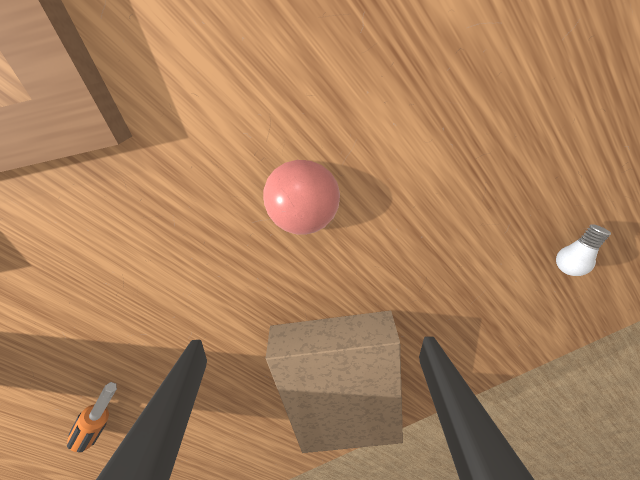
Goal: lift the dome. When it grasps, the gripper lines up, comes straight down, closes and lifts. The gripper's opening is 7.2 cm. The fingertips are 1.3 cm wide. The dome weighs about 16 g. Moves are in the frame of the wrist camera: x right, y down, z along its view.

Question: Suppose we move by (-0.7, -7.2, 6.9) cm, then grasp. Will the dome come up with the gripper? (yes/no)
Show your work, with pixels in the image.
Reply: Open fingertips: (236, 173) and (368, 173)
Their height above the table: 1.3 cm
Way in: clear.
The fingers overlap it by 0.5 cm from their tips.
They meet a corner or a slope.
That's too steep for friction to hold.
Answer: no

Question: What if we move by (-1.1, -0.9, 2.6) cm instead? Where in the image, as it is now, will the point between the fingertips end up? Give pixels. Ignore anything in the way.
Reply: (287, 305)

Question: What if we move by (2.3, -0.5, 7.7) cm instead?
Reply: (356, 295)

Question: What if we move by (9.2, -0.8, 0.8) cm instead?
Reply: (570, 317)

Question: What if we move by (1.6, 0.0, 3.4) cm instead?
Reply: (351, 322)

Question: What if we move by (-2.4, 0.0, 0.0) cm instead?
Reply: (241, 348)

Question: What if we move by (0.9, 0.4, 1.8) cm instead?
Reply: (338, 343)

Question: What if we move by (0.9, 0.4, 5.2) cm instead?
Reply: (334, 320)
